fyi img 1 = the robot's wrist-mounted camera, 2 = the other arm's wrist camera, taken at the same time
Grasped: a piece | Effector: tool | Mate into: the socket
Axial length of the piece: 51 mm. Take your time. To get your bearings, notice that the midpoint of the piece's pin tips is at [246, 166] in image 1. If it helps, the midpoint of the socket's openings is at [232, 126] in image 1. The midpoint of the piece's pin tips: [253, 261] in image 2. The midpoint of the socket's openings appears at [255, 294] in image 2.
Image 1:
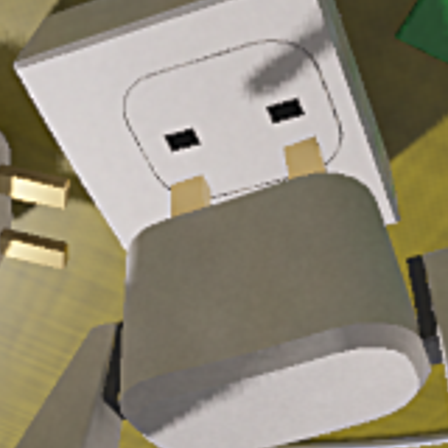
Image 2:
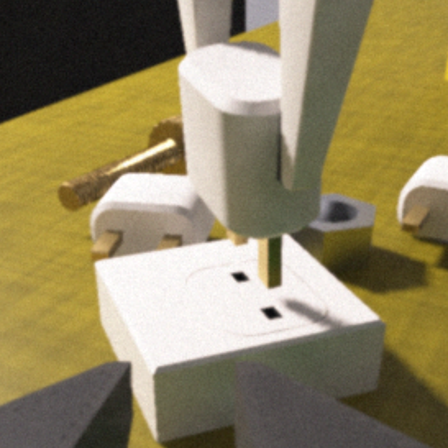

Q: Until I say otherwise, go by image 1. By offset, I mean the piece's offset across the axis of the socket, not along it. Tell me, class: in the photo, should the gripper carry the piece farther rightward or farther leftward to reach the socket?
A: It should carry it farther leftward.
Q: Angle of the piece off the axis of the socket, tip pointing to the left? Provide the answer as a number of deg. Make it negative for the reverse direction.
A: 7
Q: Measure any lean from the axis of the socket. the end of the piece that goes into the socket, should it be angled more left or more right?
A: right
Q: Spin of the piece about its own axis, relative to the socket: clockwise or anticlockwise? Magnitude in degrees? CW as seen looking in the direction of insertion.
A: 0°
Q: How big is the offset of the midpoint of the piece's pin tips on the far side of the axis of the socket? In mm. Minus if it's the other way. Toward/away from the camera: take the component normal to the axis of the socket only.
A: 0.7
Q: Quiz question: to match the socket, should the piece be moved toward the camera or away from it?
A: Toward it
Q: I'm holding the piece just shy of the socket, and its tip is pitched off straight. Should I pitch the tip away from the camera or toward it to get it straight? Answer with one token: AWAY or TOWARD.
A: AWAY
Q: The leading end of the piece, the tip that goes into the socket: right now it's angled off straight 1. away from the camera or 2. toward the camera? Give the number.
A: 2
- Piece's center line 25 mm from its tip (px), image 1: [258, 268]
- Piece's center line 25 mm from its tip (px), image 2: [250, 175]
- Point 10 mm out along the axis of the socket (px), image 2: [256, 262]
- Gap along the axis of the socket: 11.8 mm
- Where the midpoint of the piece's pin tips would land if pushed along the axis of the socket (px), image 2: [252, 299]
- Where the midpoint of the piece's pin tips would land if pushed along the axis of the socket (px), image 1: [248, 130]
